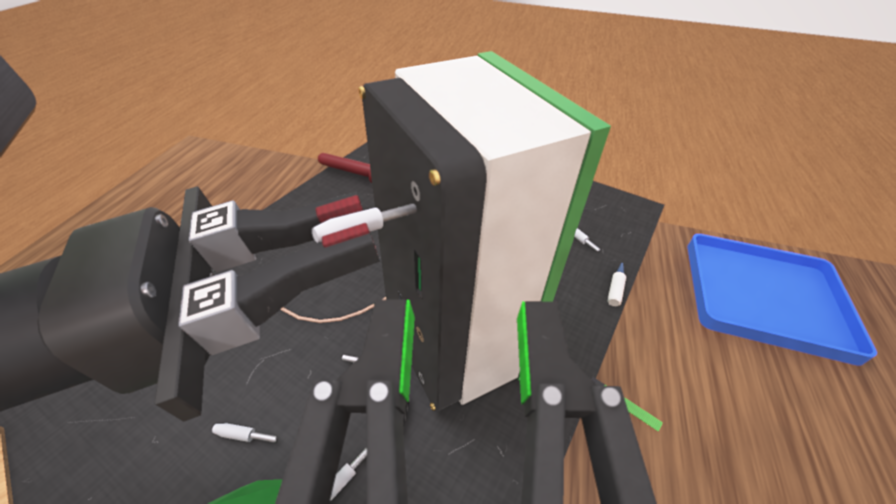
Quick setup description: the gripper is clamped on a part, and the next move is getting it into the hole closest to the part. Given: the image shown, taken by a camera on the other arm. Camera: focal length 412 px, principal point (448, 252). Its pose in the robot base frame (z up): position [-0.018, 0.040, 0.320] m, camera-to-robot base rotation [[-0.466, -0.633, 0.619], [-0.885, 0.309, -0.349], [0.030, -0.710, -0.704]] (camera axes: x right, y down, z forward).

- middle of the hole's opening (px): (415, 191)
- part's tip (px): (415, 208)
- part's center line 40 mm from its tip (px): (325, 232)
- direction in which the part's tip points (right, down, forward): [0.79, -0.28, 0.54]
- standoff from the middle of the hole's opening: 3.7 mm
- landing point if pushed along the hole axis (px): (423, 205)
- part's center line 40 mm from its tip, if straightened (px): (322, 235)
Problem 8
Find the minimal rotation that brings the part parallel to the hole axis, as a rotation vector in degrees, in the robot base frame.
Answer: [-9, 0, -9]
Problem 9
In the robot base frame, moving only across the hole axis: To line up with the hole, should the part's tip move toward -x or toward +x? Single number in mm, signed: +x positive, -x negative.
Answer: 7.5
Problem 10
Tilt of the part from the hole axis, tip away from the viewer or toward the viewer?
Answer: away
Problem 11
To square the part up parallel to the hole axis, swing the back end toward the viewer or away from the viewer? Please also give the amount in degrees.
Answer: away, 12.5°
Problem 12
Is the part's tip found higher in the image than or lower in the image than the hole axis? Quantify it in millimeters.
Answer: lower, 6.9 mm
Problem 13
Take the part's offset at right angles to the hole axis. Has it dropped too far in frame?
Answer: Yes
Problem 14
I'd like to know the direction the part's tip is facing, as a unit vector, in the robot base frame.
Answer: [0.15, -0.98, -0.16]
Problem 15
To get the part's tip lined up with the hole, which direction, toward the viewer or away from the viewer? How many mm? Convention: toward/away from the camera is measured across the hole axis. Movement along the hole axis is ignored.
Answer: away, 4.0 mm
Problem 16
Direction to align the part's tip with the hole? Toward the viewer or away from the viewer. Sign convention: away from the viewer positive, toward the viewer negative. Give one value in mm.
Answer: 4.0
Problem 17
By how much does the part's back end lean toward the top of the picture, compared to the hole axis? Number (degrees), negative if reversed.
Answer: 1.4
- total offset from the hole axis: 8.0 mm
